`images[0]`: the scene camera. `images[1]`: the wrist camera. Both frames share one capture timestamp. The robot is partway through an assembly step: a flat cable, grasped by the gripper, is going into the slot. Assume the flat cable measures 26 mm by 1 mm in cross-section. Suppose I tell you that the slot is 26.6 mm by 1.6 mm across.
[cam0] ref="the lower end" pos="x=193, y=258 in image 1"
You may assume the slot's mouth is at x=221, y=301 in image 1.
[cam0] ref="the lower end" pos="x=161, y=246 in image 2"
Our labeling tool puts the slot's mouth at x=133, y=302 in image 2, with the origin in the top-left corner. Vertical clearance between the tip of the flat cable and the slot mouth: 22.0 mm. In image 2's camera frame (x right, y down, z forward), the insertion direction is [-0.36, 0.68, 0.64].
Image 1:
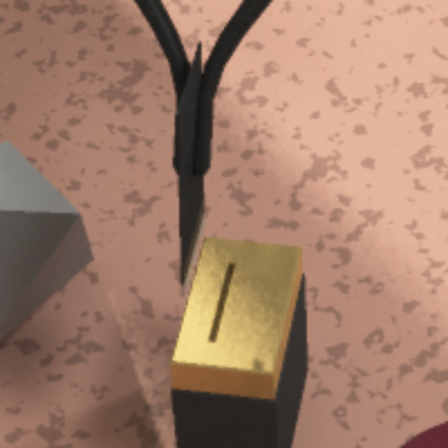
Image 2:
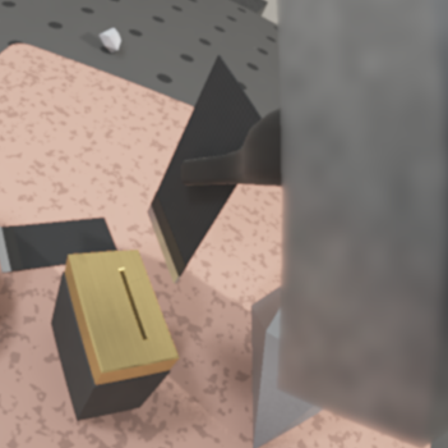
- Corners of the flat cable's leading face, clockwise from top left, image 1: x=201, y=221, x=204, y=222, x=184, y=296, x=180, y=295
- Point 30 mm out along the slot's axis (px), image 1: x=215, y=220
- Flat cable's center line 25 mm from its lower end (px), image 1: x=191, y=184
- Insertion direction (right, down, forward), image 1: [-0.01, 0.69, 0.72]
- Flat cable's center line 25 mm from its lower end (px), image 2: x=189, y=191
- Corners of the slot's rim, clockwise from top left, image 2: x=119, y=269, x=123, y=269, x=148, y=338, x=143, y=339
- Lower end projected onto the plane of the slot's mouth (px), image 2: x=141, y=285
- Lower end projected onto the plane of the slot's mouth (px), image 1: x=198, y=317

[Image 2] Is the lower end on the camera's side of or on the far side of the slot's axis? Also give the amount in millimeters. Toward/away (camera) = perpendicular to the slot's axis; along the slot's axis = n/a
7.8 mm to the far side

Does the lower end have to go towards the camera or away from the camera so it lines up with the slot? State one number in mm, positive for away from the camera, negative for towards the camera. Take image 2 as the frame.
-7.8

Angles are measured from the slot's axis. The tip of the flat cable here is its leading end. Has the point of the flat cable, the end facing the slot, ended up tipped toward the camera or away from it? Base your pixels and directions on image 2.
Away from it

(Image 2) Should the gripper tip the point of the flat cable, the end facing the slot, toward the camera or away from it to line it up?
Toward the camera
